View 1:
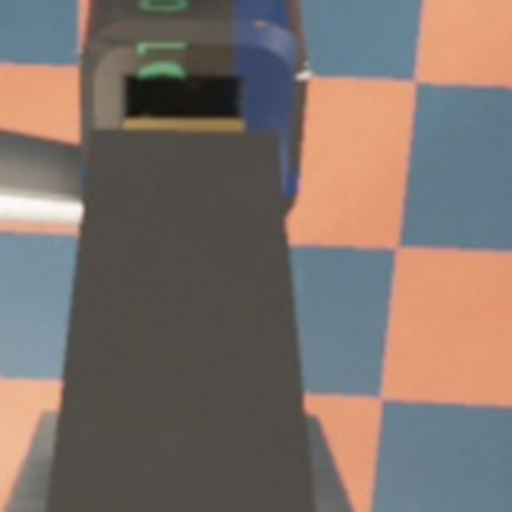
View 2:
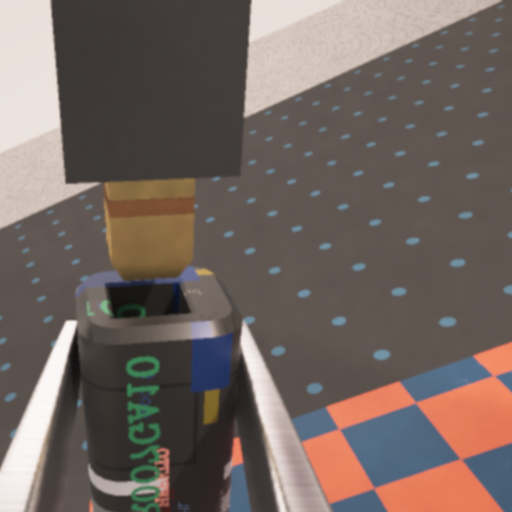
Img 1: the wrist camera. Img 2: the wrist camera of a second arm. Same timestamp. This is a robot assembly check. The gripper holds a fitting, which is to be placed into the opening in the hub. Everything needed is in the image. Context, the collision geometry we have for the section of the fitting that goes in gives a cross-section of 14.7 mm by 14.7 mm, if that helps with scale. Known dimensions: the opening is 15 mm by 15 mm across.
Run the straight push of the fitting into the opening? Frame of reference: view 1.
Yes. It's lined up and straight, so push it straight in.
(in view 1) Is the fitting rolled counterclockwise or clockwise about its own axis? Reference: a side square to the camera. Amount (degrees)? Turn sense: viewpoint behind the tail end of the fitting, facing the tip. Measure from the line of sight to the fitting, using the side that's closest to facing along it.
clockwise, 0.5 degrees
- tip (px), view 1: (182,155)
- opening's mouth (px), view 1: (182,132)
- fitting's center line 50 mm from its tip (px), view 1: (180,402)
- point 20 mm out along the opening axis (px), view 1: (182,212)
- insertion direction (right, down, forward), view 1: [0.02, -0.67, 0.74]
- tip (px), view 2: (147,268)
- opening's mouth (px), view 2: (148,297)
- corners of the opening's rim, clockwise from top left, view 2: (107,284), (178,279), (192,311), (113,317)
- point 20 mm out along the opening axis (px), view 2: (146,198)
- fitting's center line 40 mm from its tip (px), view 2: (144,37)
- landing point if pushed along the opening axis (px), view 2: (148,297)
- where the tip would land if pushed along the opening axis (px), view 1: (182,132)
